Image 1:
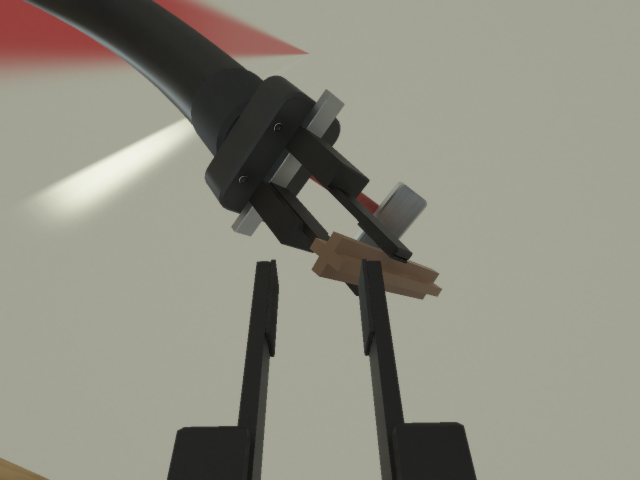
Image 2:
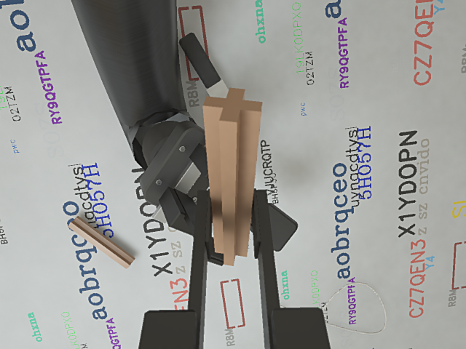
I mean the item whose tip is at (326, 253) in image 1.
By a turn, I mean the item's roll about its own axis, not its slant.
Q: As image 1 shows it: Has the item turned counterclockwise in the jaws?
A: yes
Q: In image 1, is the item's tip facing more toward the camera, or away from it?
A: toward
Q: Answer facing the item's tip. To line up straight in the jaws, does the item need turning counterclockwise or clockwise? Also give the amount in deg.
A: clockwise, 10°
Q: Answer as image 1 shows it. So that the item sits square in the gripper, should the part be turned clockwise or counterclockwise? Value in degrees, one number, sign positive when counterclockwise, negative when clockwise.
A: -10
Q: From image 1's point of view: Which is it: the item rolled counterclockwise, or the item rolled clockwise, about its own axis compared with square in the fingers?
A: counterclockwise
